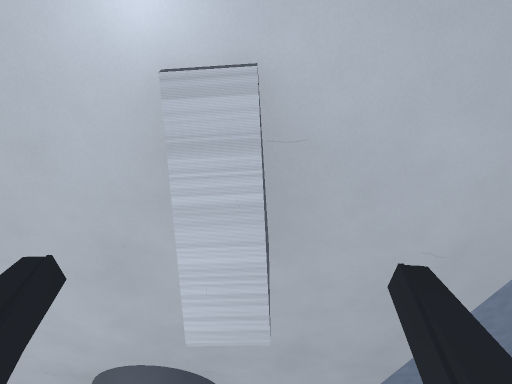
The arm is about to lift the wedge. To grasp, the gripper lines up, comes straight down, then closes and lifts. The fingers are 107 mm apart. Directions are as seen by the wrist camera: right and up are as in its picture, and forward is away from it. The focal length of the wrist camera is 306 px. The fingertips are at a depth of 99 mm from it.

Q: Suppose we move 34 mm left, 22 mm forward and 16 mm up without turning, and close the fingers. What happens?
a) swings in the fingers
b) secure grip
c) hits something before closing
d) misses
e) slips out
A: b

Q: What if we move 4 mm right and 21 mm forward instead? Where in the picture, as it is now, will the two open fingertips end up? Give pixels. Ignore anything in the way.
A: [103, 253] and [377, 260]

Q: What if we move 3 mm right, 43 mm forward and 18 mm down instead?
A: [126, 283] and [356, 289]
